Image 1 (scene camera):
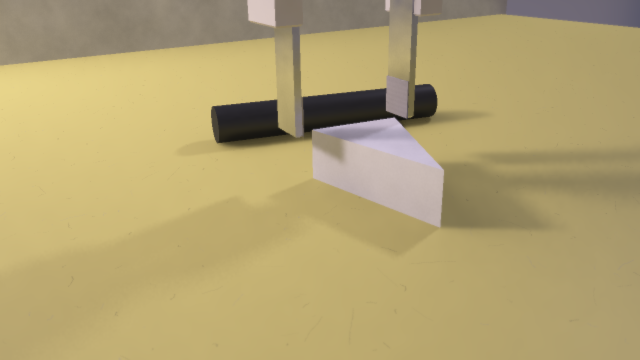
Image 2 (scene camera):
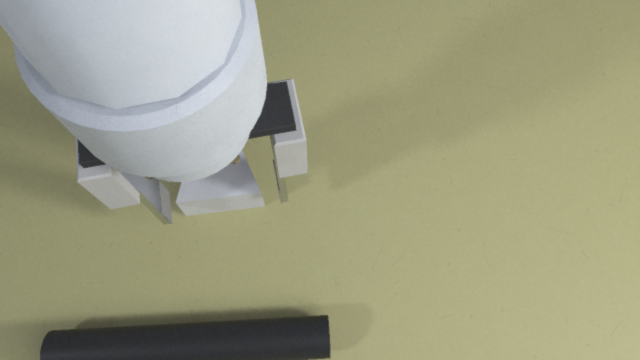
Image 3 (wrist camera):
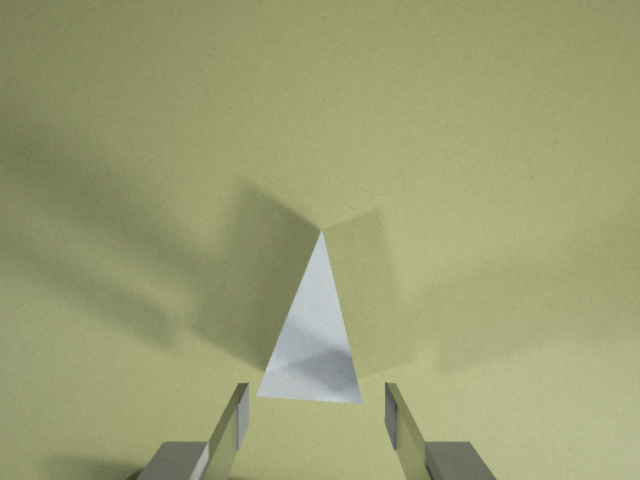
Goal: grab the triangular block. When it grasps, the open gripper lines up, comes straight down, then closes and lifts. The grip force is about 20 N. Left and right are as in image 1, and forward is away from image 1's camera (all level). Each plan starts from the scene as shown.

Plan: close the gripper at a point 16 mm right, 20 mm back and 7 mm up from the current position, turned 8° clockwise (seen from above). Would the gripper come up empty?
Yes

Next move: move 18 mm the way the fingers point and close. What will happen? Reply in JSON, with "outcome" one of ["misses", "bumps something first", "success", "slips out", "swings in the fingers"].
{"outcome": "success"}

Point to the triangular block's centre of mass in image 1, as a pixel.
(379, 162)
